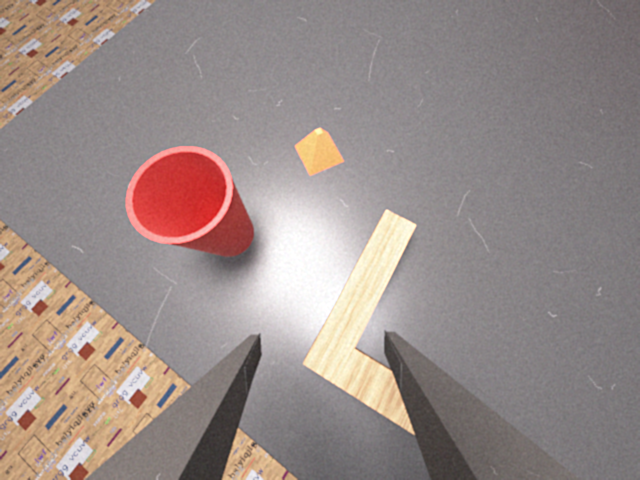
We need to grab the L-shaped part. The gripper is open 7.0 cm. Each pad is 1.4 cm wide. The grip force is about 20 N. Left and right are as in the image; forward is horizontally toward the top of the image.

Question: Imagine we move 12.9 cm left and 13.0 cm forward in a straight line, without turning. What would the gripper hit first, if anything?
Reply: The cup
